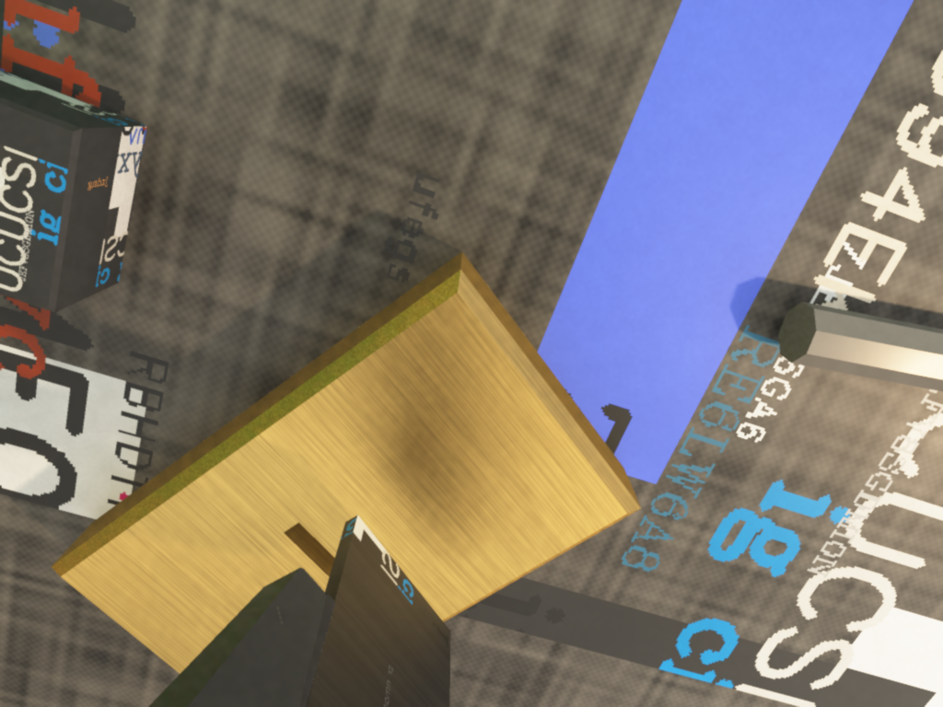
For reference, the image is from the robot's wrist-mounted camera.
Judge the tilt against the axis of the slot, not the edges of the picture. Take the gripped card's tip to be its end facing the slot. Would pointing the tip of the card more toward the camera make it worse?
No
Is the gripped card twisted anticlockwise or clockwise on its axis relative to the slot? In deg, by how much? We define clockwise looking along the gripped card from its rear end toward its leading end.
5° clockwise
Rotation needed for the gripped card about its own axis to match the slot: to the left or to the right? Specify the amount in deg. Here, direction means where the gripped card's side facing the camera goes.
5° left
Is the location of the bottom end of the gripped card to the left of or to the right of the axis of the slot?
right
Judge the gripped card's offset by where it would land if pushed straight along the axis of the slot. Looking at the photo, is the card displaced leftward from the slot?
No
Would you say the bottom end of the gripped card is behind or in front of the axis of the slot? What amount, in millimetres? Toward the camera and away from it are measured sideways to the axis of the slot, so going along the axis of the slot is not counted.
10.5 mm in front
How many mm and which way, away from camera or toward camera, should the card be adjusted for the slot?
10.5 mm away from the camera.
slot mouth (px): [343, 578]
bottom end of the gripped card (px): [400, 577]
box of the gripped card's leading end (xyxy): [345, 514, 450, 636]
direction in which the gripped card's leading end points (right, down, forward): [-0.03, -0.32, 0.95]
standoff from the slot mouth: 9.0 mm
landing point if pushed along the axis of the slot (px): [406, 537]
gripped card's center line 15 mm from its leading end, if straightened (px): [386, 664]
